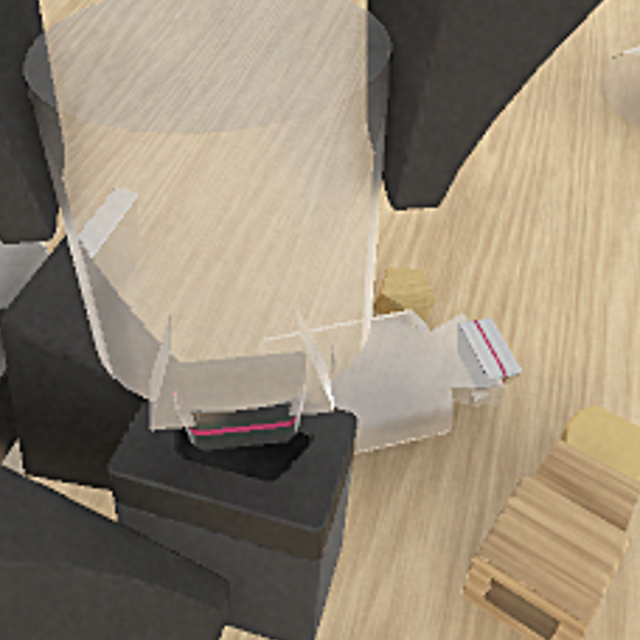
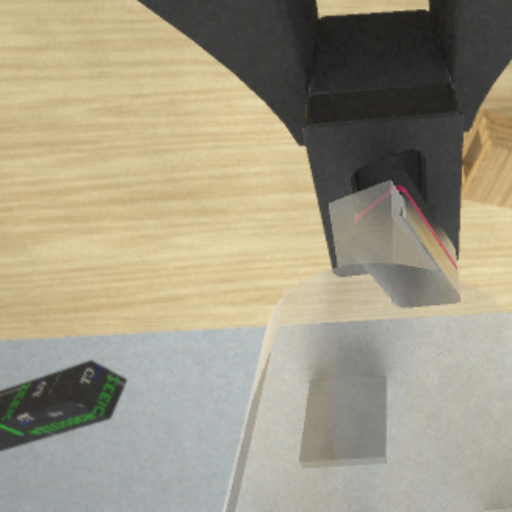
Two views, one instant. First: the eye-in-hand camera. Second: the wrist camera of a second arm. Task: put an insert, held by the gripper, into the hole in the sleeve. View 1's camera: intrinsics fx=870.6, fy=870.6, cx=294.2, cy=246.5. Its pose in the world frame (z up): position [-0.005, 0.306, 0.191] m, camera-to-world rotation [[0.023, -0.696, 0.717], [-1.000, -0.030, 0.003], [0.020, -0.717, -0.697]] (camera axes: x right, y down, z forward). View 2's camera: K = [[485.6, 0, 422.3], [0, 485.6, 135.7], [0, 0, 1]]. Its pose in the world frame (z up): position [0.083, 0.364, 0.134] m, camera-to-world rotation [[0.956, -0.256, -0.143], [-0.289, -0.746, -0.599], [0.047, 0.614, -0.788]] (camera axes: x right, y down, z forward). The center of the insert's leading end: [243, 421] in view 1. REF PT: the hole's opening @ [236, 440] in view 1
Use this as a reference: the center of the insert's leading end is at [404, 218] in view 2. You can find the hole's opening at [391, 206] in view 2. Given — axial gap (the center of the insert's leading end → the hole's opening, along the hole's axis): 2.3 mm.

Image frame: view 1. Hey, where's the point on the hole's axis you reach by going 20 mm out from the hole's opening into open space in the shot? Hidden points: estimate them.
[235, 344]
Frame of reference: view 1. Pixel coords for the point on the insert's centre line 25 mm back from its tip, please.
[232, 305]
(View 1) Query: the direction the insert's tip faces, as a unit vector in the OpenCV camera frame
[0.01, 0.72, 0.70]
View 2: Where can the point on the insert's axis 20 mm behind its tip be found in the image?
[405, 347]
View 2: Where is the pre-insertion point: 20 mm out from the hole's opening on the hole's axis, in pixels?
[402, 329]
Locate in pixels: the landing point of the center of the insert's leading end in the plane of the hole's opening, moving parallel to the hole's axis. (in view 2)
[403, 207]
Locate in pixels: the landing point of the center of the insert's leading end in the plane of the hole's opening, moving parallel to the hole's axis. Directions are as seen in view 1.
[243, 431]
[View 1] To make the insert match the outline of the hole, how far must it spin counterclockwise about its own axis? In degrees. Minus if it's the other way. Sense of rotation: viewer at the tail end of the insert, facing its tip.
-24
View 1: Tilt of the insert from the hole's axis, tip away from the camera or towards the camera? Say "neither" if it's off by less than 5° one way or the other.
neither
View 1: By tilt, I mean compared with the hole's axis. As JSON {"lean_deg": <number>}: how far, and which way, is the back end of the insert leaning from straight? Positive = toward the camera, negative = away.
{"lean_deg": 4}
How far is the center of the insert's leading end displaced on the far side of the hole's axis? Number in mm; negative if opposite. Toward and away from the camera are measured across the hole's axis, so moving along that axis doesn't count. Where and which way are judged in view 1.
+1.5
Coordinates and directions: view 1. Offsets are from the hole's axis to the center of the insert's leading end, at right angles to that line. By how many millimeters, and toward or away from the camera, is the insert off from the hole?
1.5 mm away from the camera.
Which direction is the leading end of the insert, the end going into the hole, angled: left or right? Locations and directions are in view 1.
right
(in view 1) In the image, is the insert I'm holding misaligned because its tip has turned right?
Yes
